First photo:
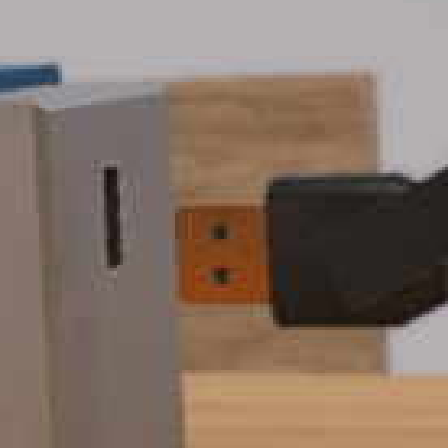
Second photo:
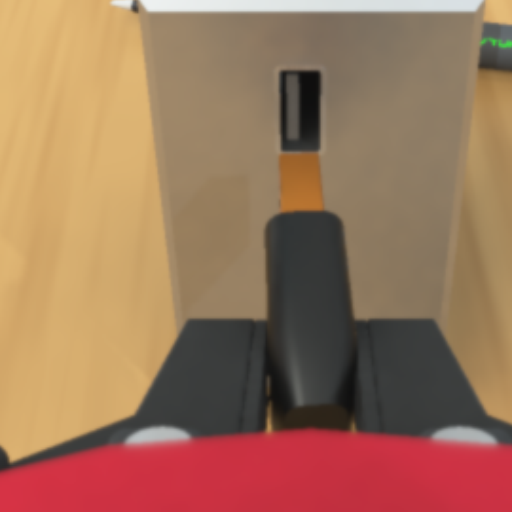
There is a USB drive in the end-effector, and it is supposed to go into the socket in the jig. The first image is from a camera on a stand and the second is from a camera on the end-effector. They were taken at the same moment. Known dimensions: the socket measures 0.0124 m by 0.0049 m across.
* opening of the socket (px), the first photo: (112, 217)
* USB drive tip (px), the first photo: (182, 253)
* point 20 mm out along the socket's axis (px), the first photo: (264, 215)
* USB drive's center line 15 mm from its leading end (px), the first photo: (300, 251)
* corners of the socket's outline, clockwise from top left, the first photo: (101, 168), (117, 164), (123, 265), (106, 270)
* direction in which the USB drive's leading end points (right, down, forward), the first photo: [-0.94, 0.01, 0.34]
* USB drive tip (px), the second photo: (299, 191)
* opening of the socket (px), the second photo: (300, 112)
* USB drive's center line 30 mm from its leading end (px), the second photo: (314, 414)
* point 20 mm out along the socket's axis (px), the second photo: (298, 231)
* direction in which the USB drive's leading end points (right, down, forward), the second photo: [-0.05, -0.60, 0.80]
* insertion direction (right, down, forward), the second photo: [0.00, -0.60, 0.80]
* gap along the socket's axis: 9 mm
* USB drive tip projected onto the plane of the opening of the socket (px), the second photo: (299, 140)
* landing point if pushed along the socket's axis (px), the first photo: (113, 253)
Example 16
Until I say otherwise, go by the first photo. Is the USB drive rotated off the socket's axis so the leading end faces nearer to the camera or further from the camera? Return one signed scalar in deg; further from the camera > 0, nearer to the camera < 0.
-3
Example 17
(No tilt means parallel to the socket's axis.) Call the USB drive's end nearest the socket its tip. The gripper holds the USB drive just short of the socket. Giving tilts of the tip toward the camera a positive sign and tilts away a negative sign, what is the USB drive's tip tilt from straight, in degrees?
+3°
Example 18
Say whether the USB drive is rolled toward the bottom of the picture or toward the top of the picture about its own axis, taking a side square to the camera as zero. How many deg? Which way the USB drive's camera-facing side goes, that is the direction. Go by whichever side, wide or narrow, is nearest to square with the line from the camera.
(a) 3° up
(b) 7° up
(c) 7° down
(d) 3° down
c
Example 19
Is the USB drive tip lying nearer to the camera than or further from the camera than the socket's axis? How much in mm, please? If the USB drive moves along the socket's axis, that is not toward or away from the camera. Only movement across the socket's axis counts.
0 mm
